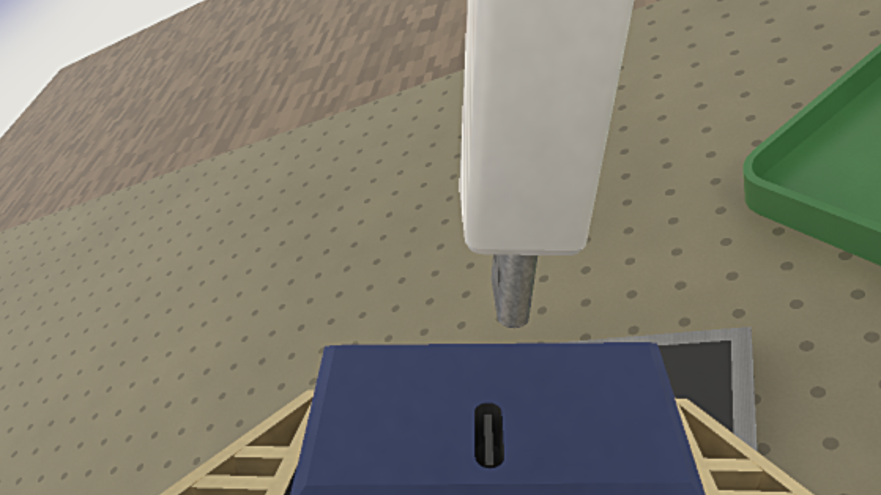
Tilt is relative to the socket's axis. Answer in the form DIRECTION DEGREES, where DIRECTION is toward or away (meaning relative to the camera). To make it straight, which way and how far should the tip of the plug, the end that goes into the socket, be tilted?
away 5
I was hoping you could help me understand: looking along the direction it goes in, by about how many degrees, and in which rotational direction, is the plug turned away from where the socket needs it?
3° counterclockwise
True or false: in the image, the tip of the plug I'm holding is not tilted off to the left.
False
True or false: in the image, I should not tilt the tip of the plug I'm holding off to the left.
True
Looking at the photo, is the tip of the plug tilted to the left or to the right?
To the left.
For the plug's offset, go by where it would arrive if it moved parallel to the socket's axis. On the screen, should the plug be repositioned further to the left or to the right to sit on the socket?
It should be repositioned further to the left.
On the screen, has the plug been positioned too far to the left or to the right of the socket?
It has been positioned too far to the right.
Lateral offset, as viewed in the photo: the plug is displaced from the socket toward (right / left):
Right
